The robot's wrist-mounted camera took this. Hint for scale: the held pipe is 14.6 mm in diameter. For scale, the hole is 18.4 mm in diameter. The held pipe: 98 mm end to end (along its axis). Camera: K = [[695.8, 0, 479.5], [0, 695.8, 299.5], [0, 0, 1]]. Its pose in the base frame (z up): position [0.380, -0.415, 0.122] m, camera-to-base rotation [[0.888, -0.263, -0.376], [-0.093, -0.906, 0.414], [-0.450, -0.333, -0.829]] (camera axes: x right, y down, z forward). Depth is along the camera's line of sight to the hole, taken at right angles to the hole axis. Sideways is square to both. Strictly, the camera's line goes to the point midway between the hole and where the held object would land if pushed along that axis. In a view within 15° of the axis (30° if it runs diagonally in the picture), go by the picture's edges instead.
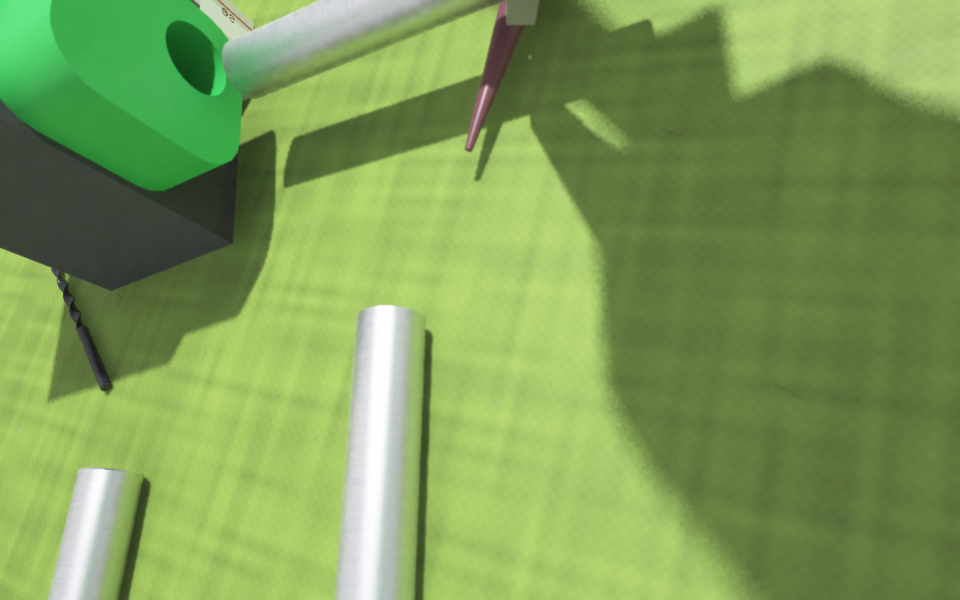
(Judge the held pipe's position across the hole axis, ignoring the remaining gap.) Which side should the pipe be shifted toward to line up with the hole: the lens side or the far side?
the lens side

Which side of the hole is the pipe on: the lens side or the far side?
the far side

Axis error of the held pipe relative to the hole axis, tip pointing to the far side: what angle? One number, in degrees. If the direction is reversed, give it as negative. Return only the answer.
5.2

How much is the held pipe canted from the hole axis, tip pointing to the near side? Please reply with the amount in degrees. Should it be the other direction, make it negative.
-5.2

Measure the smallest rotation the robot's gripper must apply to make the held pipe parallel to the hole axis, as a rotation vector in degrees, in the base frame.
[0, 1, 6]

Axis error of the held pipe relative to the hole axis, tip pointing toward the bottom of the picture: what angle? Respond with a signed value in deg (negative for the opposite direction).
-2.8

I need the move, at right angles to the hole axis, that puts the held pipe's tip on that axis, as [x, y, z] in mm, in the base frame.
[0.0, -0.1, 8.8]

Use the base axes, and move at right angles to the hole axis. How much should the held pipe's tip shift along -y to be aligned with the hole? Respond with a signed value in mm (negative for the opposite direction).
0
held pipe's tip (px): x=244, y=69
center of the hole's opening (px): x=197, y=58
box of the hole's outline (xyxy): [165, 20, 225, 95]
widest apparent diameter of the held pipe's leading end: 64 px
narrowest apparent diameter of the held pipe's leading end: 36 px
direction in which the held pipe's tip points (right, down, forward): [-0.89, 0.17, 0.43]
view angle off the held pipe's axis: 52.7 deg
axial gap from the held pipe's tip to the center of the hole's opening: 7 mm
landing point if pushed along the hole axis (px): x=224, y=80
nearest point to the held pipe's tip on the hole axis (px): x=217, y=47
